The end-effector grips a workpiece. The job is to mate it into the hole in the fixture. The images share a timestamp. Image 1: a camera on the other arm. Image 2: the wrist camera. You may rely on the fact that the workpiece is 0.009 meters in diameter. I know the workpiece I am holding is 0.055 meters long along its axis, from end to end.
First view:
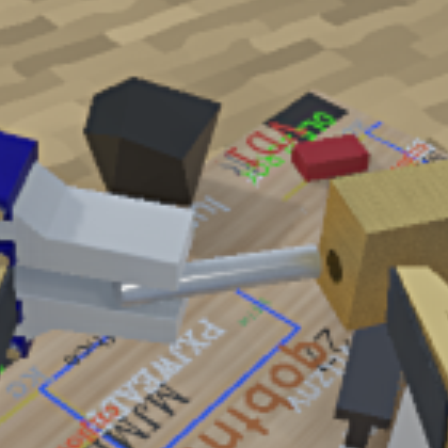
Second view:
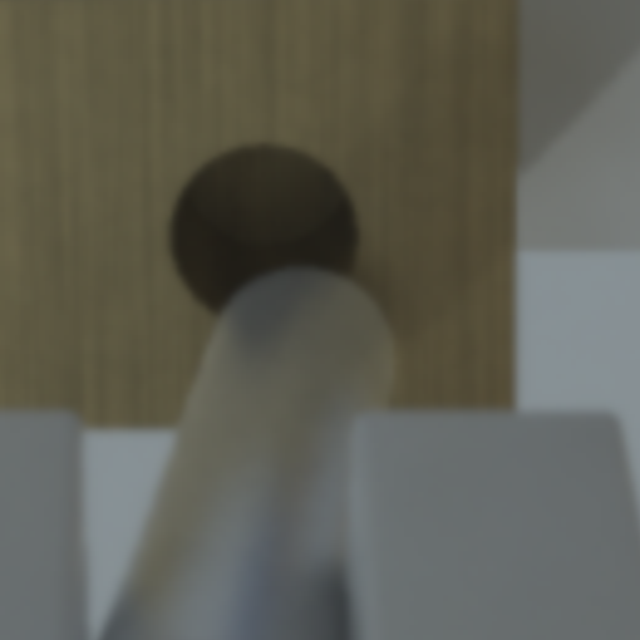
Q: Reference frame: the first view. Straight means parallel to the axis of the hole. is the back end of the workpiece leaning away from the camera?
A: no
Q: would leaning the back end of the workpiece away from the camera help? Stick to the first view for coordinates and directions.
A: yes
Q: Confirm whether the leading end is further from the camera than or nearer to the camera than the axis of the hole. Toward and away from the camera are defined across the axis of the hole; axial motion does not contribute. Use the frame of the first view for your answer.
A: further
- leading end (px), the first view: [314, 261]
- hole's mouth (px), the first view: [334, 267]
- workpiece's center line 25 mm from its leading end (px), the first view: [227, 274]
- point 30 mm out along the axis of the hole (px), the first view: [227, 288]
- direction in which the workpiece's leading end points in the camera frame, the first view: [0.93, -0.12, 0.33]
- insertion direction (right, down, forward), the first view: [0.94, -0.17, 0.28]
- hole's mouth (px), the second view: [264, 236]
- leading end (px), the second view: [302, 357]
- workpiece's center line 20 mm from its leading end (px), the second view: [271, 475]
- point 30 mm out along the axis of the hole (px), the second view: [259, 403]
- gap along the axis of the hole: 3.3 mm
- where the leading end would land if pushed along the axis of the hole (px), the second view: [302, 340]
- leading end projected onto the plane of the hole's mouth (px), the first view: [325, 259]
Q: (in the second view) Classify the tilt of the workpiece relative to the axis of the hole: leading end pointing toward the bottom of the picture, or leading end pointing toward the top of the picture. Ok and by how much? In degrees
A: 0°
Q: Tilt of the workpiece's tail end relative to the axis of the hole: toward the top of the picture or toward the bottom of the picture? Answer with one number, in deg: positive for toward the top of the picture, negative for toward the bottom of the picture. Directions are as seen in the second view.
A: 0
